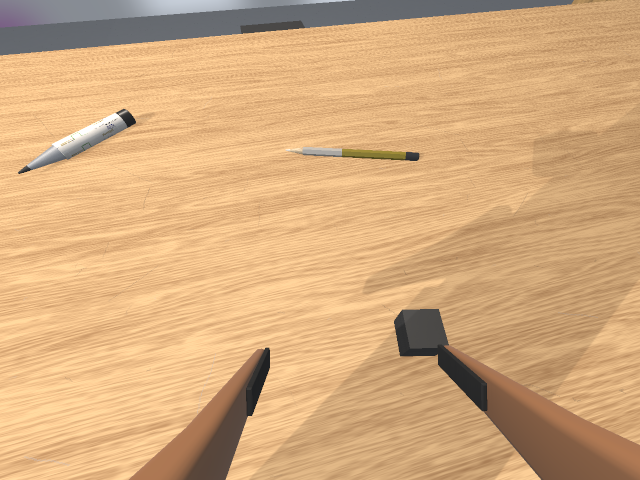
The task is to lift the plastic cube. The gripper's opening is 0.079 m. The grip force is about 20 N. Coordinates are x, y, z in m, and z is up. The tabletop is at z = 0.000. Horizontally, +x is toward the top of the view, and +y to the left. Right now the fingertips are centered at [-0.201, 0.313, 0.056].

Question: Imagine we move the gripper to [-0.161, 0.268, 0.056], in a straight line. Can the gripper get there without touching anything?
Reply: Yes.
